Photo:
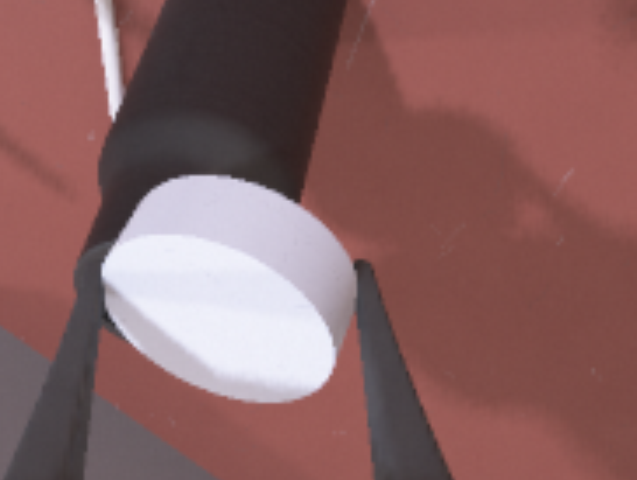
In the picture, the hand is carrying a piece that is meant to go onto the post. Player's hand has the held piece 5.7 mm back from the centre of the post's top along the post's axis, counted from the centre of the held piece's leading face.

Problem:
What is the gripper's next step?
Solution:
Tilt the piece's rear end 9° right, pivoting on its leading end. Move the piece 12.6 mm left and 26.0 mm away from the camera. Then guide it straight on.
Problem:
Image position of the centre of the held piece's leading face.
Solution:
x=243, y=264
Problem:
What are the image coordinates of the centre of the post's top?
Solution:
x=159, y=303
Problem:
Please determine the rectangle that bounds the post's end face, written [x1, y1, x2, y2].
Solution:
[75, 244, 245, 355]
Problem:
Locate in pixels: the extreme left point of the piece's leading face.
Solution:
x=135, y=216
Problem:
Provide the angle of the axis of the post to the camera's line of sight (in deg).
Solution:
54°
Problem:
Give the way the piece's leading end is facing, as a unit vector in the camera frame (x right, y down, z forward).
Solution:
[0.36, -0.72, 0.60]
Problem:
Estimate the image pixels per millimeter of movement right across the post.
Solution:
5.1
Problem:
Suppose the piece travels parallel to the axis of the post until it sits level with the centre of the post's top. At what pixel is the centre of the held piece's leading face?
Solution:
x=250, y=240
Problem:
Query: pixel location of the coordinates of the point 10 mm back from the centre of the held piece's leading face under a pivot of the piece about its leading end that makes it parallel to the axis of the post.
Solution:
x=231, y=309
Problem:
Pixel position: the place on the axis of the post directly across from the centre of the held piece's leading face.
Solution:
x=152, y=326
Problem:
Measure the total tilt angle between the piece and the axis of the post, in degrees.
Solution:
9°
